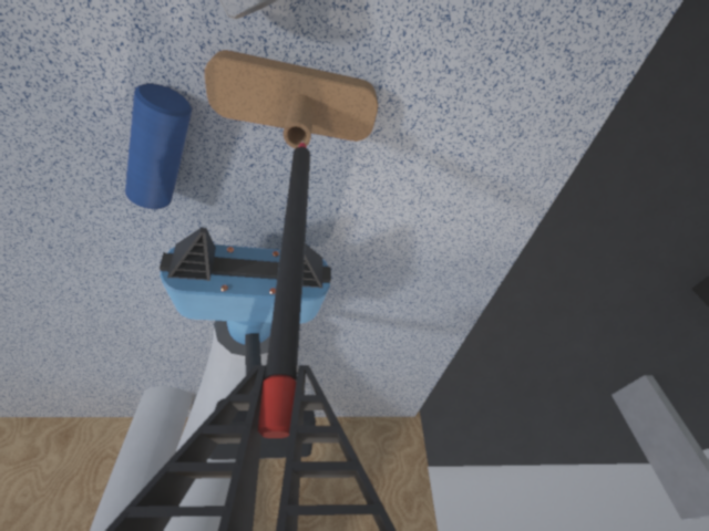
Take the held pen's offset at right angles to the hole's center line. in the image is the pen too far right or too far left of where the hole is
too far right
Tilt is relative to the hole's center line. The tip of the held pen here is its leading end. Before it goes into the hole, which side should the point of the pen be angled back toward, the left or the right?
It should be angled back toward the right.
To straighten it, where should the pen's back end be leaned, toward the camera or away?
It should be leaned toward the camera.
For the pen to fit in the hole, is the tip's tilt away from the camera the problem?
No
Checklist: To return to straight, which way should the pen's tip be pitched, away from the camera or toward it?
The tip should be pitched 3° away from the camera.
